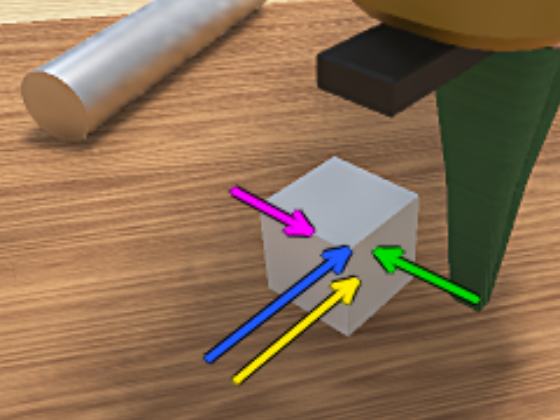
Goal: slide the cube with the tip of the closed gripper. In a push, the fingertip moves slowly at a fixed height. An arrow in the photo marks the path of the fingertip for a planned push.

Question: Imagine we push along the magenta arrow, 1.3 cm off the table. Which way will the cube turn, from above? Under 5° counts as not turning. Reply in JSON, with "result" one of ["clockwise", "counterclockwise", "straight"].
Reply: {"result": "straight"}
